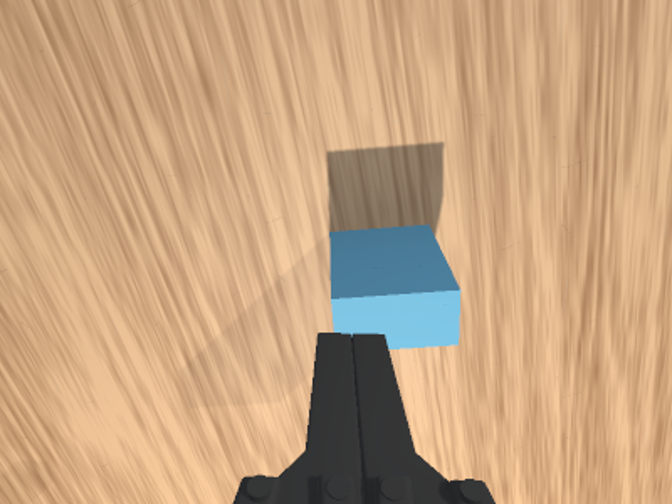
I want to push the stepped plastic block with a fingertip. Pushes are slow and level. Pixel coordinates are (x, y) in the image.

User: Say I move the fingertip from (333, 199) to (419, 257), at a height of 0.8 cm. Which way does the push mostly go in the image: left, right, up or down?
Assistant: right

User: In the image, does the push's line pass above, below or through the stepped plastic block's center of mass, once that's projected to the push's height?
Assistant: Above it

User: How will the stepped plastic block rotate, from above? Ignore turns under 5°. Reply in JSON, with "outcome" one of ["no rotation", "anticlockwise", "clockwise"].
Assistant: {"outcome": "clockwise"}
